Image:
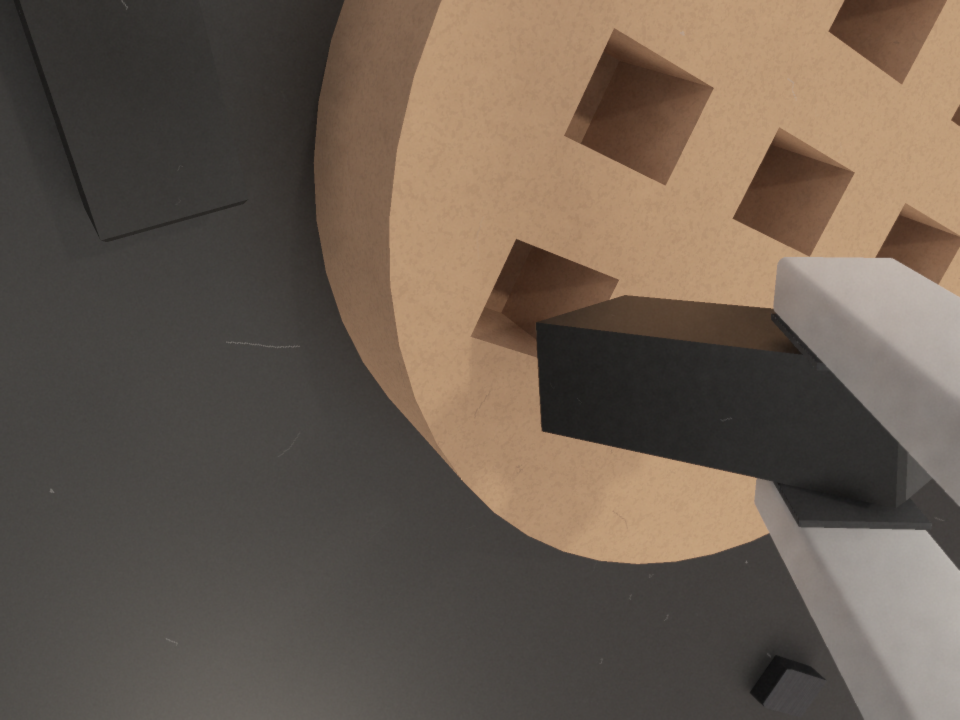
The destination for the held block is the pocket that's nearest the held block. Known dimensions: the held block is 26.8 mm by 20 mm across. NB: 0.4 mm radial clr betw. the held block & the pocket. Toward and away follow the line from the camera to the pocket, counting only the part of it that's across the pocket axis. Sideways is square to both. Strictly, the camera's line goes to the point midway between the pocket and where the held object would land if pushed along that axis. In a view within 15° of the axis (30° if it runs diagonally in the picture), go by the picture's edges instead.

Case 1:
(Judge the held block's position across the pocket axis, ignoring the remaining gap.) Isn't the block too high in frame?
No

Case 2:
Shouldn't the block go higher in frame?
Yes

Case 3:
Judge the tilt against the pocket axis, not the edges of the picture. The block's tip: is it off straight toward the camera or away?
Toward, by 8°.

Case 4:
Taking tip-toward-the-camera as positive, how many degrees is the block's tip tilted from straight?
8 degrees

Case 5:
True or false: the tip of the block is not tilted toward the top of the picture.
True

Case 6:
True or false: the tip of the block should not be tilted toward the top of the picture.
False

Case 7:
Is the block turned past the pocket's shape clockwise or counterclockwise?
counterclockwise

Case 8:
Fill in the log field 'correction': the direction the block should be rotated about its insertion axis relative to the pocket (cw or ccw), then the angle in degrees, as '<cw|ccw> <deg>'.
cw 23

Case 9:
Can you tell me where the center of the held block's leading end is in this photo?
[580, 360]

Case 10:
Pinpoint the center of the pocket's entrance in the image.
[547, 307]

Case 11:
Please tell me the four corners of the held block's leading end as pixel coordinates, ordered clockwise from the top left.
[535, 326], [617, 300], [621, 390], [540, 424]

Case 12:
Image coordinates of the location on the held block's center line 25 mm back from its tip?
[698, 377]

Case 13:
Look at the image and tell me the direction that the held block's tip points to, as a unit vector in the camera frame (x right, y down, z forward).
[-0.73, -0.12, 0.67]

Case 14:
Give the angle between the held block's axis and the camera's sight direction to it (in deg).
53

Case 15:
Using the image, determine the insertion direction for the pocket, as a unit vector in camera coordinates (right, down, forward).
[-0.46, -0.40, 0.79]

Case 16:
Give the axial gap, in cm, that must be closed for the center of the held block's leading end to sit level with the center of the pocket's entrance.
1.64 cm

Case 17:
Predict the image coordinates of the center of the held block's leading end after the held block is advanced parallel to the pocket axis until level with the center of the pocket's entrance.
[536, 327]

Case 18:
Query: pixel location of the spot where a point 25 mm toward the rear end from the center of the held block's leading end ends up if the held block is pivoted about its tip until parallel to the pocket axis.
[661, 420]

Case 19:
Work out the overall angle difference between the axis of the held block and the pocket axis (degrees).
24
